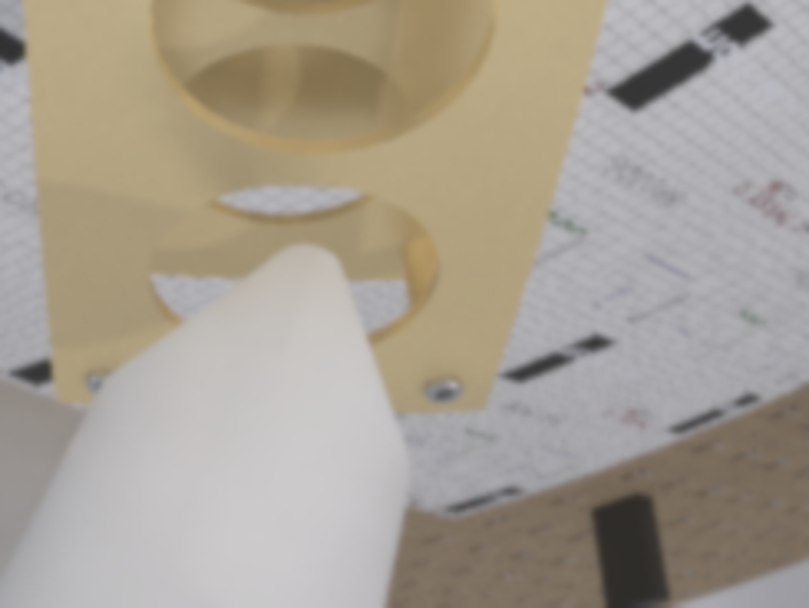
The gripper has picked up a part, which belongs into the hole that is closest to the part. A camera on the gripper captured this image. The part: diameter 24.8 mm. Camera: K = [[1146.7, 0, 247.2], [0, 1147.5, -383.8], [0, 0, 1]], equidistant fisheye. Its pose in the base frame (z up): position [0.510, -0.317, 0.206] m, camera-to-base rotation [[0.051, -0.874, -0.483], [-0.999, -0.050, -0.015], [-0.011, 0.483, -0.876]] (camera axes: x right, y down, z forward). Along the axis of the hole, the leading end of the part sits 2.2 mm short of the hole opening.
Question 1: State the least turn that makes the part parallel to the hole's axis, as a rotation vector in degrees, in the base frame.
[14, -5, -3]

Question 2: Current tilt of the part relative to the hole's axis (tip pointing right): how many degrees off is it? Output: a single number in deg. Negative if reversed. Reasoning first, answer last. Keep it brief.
Tip at (308,268)
30 mm back along its center line: (220,530)
If it were straight, that would be at (323,556)
The difference has a component of 100.4 px left
At about 14.06 px/mm, that's 100.4 / 14.06 = 7.1 mm
Its rear end leans asin(7.1 / 30) = 14° that way, so its tip points right
So: 14

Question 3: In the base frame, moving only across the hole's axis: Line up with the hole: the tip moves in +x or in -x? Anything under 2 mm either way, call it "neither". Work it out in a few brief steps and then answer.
Move right ≈ -1.3 mm, along [0.11, -0.99, -0.02]
Move away from the camera ≈ 4.5 mm, along [-0.97, -0.11, 0.20]
x: -1.3 × 0.11 + 4.5 × -0.97 = -4.5 mm
So: -x

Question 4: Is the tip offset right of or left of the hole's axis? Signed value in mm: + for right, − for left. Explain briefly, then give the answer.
Tip at (308,268), hole at (294,281)
Gap along the axis ≈ 2.2 mm
Pushed straight in, it lands at (307,250)
Its miss has a component of 14.4 px right
Scale that way ≈ 10.82 px/mm
Offset = 14.4 / 10.82 = 1.3 mm
So: 1.3

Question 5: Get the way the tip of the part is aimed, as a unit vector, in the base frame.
[-0.27, -0.25, -0.93]

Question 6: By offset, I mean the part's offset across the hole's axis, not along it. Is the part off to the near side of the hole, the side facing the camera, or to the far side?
near

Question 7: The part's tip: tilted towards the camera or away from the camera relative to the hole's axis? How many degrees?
6° away
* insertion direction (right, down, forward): [0.00, -0.30, 0.96]
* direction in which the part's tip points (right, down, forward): [0.24, -0.20, 0.95]
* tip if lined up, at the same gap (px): (295,298)
